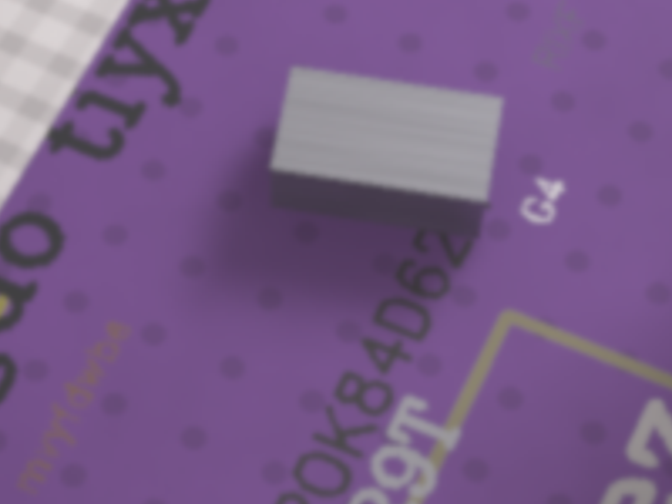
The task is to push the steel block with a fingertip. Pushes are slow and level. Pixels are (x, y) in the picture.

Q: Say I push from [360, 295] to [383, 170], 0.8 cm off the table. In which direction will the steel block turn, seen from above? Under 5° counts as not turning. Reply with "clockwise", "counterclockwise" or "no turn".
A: no turn
